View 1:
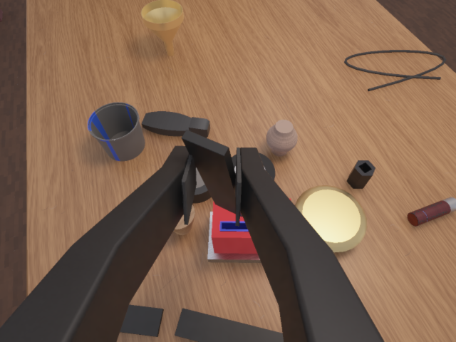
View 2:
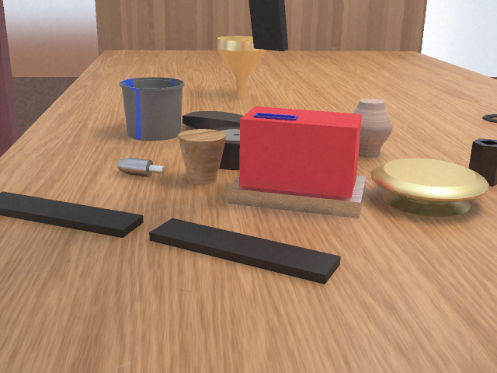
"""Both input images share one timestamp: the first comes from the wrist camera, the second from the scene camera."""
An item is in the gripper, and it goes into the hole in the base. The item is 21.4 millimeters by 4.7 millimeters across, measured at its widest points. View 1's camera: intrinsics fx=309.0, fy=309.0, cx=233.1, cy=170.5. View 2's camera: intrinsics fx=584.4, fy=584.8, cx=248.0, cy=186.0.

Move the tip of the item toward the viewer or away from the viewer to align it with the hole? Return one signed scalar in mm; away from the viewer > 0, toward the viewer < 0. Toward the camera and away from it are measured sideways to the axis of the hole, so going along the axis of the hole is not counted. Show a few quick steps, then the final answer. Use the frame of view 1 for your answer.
View 1: bottom at (229, 208), hole at (235, 226)
View 2: bottom at (270, 49), hole at (276, 115)
Let g be the gap along the axis, d the offset away from view 1's camera, and s the offset to the right in view 1
s ≈ -4.0 mm
In view 1 it looks 12.6 mm out along the axis: 0.37 g + 0.93 d + 0.02 s = 12.6
In view 2 it looks 37.2 mm out along the axis: 0.97 g + 0.22 d - 0.04 s = 37.2
Solving: g = 38.6 mm, d = -1.7 mm
Answer: 1.7
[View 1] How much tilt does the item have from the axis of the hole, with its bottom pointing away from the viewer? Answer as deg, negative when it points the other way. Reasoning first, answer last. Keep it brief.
Bottom at (229, 208)
50 mm back along its center line: (219, 182)
If it were straight, that would be at (228, 170)
The difference has a component of 10.5 px toward the viewer
At about 1.5 px/mm, that's 10.5 / 1.5 = 7.0 mm
Its top leans asin(7.0 / 50) = 8° that way, so its bottom points away from the viewer
Answer: 8
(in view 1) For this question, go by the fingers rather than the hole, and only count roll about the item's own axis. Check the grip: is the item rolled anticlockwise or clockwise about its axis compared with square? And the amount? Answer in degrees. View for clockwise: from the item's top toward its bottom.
Clockwise, 27 degrees
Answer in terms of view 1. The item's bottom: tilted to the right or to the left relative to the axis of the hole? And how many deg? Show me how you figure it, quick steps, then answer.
Bottom at (229, 208)
50 mm back along its center line: (219, 182)
If it were straight, that would be at (228, 170)
The difference has a component of 8.8 px to the left
At about 1.75 px/mm, that's 8.8 / 1.75 = 5.0 mm
Its top leans asin(5.0 / 50) = 6° that way, so its bottom points to the right
Answer: Right, 6 degrees
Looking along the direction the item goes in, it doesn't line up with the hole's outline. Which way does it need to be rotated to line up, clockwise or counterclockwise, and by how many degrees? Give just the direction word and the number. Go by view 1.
counterclockwise 27
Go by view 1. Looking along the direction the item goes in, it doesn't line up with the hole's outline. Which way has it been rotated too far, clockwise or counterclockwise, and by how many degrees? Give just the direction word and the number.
clockwise 27
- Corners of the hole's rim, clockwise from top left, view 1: (221, 222), (248, 223), (248, 229), (221, 229)
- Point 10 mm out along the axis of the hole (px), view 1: (235, 221)
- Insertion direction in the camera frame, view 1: [0.00, 0.53, 0.85]
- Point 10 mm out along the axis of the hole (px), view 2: (276, 98)
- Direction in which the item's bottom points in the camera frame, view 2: [0.11, 0.89, 0.45]
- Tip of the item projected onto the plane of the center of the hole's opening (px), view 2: (268, 115)
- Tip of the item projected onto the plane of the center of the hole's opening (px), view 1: (230, 228)
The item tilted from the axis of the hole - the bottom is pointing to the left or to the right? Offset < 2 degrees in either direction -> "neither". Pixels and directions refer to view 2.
Right
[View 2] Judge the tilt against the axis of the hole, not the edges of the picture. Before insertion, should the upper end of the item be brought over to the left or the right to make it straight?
right
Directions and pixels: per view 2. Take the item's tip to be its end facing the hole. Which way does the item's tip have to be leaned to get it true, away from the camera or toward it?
Toward
